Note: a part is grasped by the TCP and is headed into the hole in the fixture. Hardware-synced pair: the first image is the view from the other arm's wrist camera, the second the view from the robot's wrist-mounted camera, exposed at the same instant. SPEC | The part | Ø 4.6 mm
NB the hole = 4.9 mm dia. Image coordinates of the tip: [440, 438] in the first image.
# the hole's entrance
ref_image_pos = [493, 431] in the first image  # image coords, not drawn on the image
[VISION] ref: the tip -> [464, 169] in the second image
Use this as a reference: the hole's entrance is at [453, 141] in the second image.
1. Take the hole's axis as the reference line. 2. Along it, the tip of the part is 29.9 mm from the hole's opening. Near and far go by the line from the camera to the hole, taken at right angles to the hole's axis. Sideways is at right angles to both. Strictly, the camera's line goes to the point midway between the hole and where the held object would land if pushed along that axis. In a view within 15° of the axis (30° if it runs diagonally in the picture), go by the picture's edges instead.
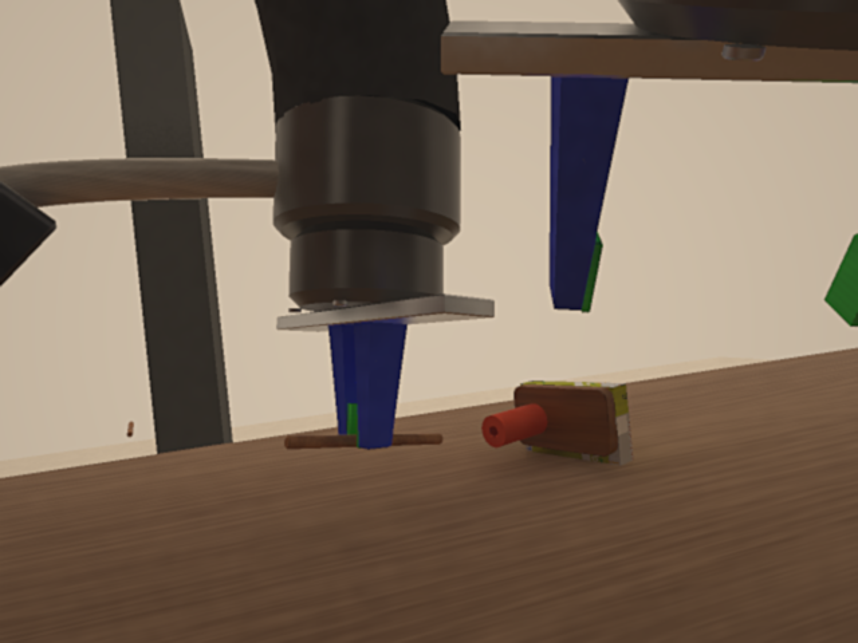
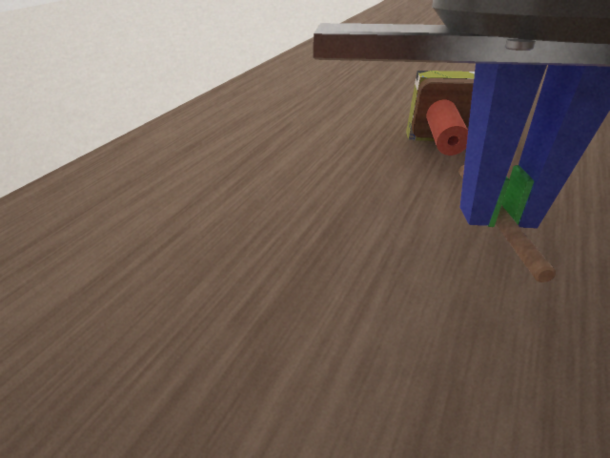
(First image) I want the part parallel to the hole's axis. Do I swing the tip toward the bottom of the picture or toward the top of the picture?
Up
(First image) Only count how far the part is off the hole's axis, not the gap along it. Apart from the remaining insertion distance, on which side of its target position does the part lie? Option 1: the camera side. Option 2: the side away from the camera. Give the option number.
2
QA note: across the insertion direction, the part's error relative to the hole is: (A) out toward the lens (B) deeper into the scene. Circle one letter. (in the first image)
B
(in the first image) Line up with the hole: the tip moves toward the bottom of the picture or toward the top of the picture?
Down
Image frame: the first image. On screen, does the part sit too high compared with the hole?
Yes
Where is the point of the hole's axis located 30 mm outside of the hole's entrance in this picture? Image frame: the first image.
[444, 446]
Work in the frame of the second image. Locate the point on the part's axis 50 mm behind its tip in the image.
[512, 232]
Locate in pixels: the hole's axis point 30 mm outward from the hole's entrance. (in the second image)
[468, 176]
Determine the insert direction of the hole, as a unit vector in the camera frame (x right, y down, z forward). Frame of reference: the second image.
[0.09, -0.65, 0.75]
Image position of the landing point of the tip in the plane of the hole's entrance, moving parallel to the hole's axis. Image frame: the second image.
[449, 135]
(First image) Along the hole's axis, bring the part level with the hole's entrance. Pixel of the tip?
[488, 424]
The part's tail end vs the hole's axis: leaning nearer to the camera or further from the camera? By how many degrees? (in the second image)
Nearer, 10°
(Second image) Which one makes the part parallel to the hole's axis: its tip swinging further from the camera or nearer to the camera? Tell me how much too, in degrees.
Nearer, 10°
